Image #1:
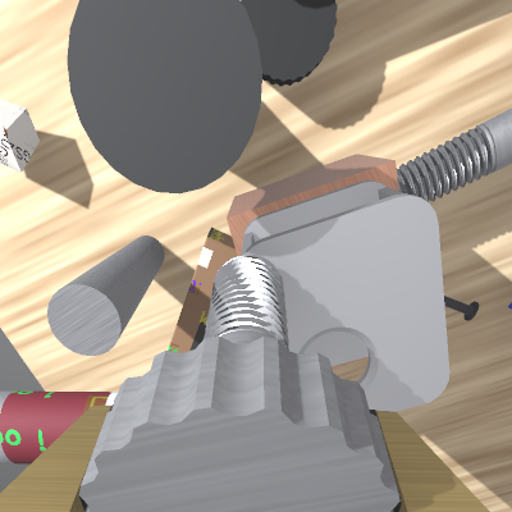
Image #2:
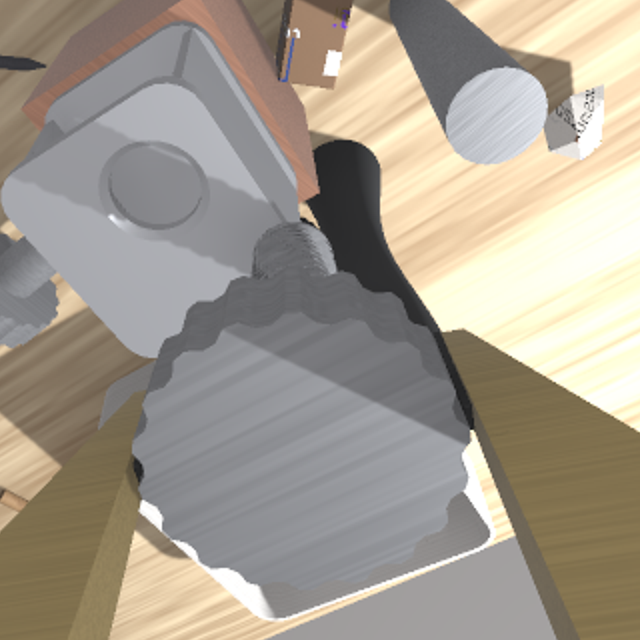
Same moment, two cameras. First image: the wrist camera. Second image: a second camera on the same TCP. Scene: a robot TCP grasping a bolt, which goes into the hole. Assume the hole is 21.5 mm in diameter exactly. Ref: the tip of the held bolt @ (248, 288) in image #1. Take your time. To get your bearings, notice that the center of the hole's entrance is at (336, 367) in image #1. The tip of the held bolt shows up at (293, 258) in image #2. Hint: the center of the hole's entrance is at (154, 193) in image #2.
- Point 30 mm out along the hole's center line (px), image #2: (138, 261)
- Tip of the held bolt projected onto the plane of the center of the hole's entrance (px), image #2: (292, 254)
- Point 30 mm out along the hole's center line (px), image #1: (353, 415)
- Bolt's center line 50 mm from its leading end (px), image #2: (296, 358)
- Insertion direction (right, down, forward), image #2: [-0.01, -0.59, 0.81]
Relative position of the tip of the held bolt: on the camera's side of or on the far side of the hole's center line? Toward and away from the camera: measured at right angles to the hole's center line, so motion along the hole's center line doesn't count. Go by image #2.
Far side
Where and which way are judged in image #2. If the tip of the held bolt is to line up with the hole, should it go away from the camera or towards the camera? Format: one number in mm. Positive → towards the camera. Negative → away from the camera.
14.5
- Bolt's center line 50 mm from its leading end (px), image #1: (243, 401)
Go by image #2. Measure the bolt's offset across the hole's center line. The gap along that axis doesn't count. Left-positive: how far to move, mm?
33.4 mm
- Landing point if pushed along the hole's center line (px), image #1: (248, 286)
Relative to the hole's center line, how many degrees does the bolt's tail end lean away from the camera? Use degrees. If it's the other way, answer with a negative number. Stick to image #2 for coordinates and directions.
-10
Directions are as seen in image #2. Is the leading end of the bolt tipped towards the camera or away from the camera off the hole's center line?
Away
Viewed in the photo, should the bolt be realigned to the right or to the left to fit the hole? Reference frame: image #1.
Right
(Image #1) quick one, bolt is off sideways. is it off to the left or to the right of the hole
to the left
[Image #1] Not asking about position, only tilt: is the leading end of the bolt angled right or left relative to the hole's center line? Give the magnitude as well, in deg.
Right, 3°
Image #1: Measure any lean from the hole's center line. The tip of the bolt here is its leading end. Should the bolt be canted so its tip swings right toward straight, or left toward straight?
Left
